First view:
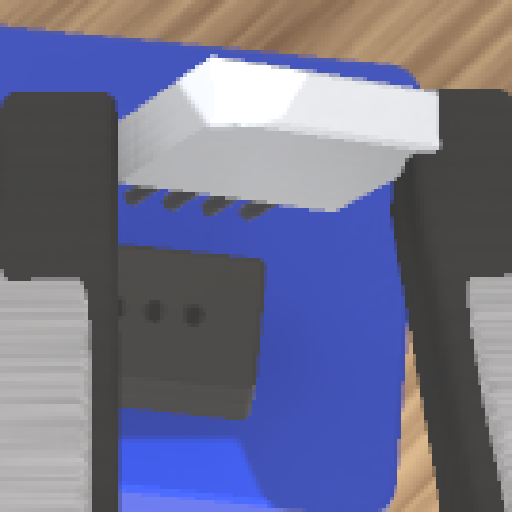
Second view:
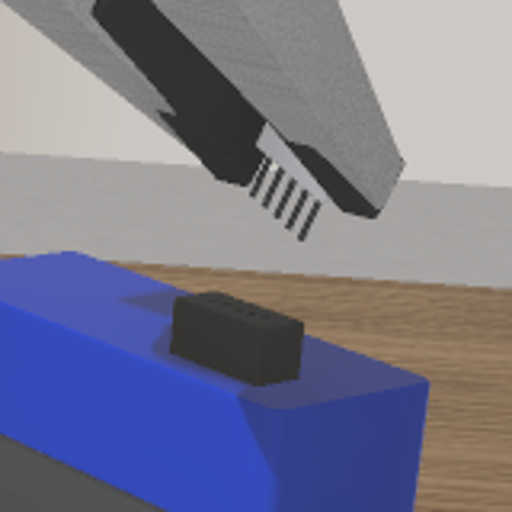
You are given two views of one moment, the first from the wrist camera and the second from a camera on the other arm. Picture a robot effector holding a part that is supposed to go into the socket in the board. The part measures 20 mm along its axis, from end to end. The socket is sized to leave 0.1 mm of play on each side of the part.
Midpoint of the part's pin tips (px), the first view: (170, 202)
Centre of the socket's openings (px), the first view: (115, 306)
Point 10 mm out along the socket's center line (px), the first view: (115, 258)
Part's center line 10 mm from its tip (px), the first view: (246, 155)
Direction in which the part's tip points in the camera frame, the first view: [-0.41, 0.31, 0.86]
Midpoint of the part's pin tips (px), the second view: (276, 217)
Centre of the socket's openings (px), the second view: (238, 309)
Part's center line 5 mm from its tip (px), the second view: (290, 187)
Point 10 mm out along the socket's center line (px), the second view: (245, 239)
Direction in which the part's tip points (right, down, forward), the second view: [-0.33, 0.70, 0.63]
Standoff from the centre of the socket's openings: 13.6 mm
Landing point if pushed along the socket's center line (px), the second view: (267, 312)
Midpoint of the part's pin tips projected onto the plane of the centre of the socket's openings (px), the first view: (166, 271)

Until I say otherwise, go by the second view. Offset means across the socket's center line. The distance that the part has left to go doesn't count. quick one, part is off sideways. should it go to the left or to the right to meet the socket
to the left

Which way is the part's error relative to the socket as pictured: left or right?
Right

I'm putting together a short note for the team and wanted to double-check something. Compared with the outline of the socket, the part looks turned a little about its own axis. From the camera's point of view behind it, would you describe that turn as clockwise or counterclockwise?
Counterclockwise

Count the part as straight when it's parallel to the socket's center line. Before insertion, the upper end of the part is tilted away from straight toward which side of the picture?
Right

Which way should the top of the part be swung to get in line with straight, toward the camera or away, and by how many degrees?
Away from the camera, 18°

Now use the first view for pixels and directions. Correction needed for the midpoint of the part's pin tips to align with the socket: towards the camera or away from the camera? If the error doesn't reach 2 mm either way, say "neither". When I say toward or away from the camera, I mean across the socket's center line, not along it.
Towards

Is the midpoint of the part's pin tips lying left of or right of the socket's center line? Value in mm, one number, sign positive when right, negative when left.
3.2
